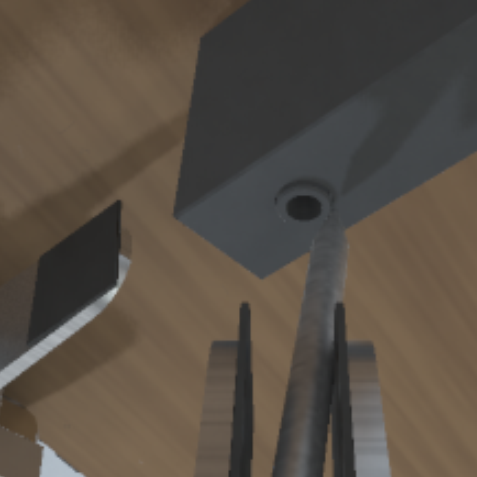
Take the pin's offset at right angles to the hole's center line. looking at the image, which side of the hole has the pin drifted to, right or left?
right
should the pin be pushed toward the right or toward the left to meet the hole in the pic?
toward the left
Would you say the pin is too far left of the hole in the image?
No
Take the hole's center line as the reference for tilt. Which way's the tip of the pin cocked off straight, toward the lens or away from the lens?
Away
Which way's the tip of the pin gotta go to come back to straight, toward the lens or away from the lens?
Toward
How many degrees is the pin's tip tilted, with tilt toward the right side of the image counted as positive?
7°
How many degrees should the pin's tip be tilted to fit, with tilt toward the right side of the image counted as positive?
-7°
